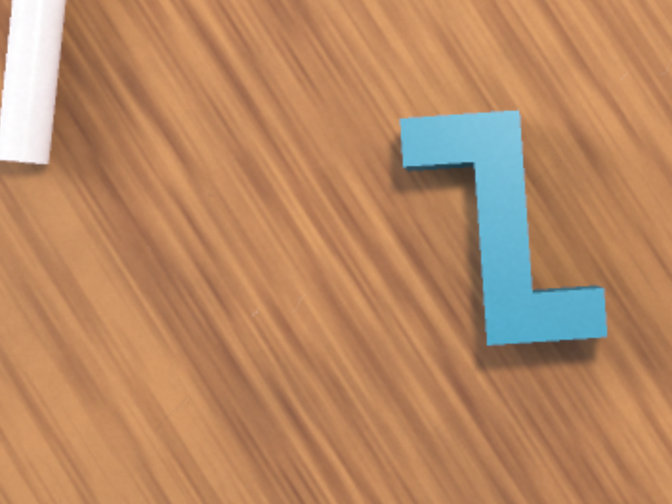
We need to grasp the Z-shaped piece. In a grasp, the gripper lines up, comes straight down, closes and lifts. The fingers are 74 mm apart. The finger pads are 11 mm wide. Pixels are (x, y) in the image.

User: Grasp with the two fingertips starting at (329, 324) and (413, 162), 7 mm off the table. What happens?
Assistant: A finger hits the Z-shaped piece on the way in.
